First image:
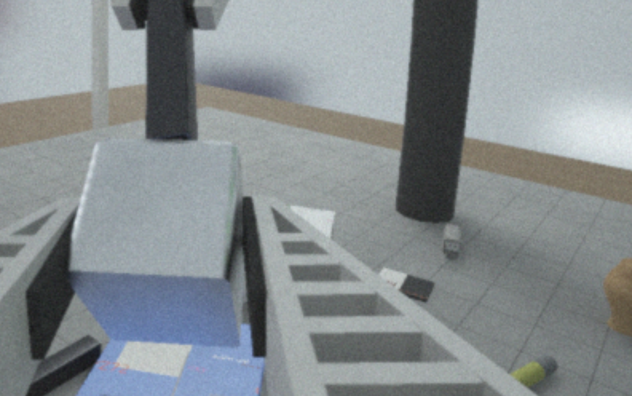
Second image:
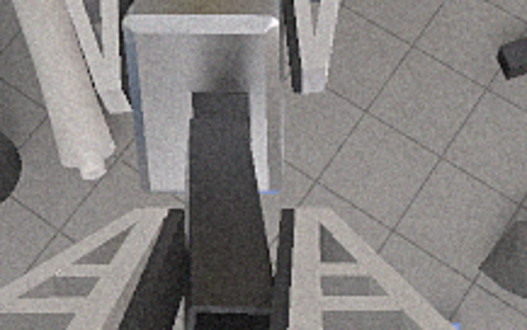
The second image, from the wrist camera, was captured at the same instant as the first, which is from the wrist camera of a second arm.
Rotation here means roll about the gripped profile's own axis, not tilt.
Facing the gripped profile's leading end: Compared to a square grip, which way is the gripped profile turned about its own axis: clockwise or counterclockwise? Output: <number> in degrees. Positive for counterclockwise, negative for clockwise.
+7.6

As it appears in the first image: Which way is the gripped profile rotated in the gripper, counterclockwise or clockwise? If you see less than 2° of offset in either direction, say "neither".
Counterclockwise
